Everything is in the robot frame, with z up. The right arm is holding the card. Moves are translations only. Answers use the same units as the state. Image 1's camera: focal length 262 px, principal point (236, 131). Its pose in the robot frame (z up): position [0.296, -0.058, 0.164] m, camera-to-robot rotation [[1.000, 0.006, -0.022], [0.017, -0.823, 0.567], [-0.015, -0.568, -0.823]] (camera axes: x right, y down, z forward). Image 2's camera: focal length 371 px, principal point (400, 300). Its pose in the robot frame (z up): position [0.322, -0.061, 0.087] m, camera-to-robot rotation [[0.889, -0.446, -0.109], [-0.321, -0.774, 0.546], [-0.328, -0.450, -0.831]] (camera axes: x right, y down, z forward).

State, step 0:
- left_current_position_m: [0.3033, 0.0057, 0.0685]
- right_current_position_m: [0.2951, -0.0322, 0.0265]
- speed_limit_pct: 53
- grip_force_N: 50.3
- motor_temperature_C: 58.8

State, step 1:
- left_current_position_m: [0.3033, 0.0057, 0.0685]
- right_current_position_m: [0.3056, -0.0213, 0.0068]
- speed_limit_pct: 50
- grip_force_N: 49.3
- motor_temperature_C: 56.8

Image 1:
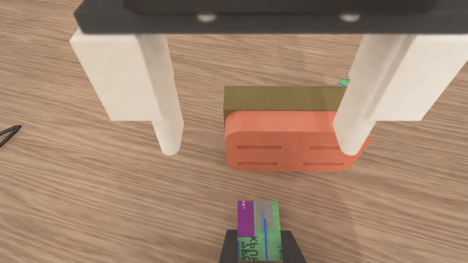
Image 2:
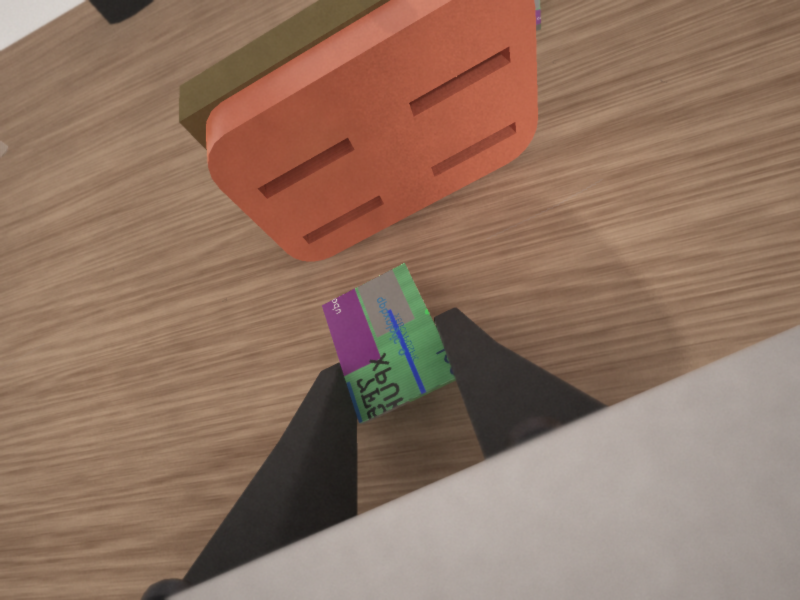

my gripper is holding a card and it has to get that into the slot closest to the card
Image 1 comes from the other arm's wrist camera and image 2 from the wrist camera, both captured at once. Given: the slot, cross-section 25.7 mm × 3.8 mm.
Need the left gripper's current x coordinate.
0.3033
